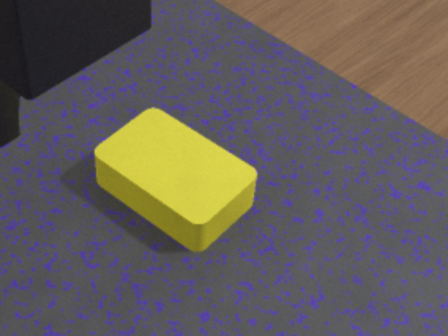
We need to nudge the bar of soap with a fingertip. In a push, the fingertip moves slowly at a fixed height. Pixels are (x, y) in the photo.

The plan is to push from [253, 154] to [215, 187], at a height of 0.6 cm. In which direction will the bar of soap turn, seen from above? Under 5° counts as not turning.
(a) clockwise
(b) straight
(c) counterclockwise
a
